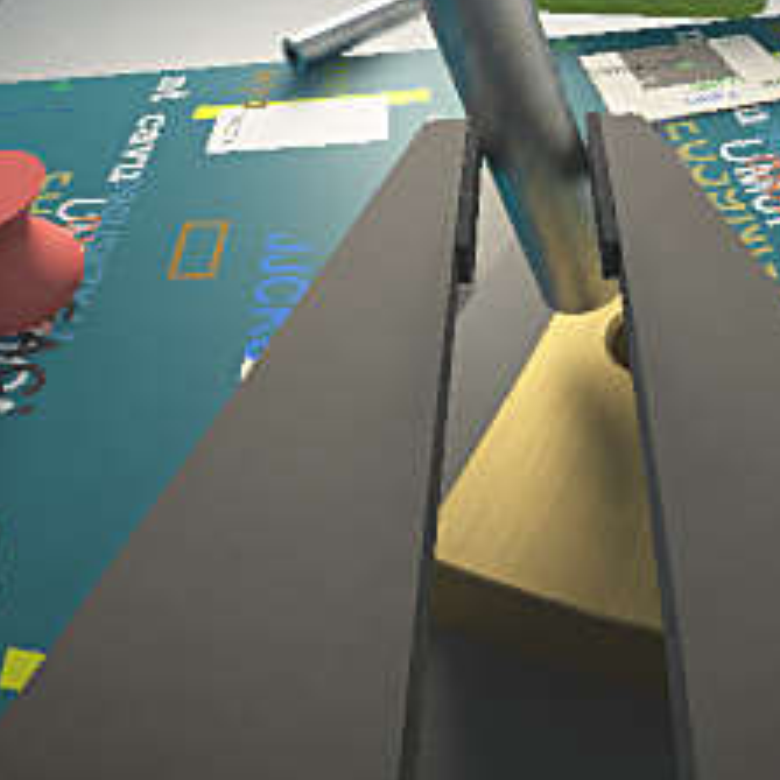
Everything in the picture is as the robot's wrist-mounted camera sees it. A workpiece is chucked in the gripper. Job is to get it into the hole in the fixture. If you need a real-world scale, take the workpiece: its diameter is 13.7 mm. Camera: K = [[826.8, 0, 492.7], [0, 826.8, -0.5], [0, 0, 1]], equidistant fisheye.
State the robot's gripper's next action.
Tilt the workpiece's rear end 16° right, pivoting on its leading end. Move the workpiece 12.5 mm right and 3.7 mm toward the camera. Then push it straight in.

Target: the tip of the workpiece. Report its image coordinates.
[585, 283]

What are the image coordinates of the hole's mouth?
[662, 340]

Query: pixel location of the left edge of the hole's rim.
[610, 338]

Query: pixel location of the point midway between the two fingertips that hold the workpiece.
[533, 131]

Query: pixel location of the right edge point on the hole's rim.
[713, 341]

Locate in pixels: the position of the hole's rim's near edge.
[662, 377]

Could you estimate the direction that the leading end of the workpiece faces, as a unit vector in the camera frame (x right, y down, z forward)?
[0.33, 0.89, 0.32]

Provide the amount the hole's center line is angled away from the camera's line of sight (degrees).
45

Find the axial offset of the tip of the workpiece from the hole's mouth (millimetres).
8.1

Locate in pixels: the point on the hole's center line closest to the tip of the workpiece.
[666, 302]

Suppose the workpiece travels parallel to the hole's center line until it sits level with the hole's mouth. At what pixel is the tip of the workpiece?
[584, 320]

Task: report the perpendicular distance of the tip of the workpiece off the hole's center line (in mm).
13.0
